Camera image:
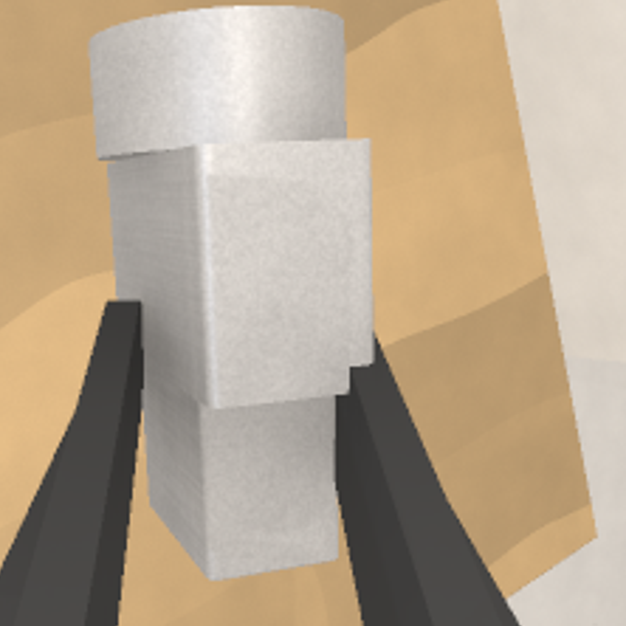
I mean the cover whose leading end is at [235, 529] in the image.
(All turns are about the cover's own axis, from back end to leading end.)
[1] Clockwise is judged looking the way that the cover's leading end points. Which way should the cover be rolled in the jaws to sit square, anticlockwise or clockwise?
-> clockwise

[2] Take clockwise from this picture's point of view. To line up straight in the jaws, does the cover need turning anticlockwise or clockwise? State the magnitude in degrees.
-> clockwise, 16.3°

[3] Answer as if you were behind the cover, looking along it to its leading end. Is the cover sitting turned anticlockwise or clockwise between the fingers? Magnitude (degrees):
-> anticlockwise, 16.3°

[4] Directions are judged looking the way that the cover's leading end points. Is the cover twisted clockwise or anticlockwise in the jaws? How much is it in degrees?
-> anticlockwise, 16.3°
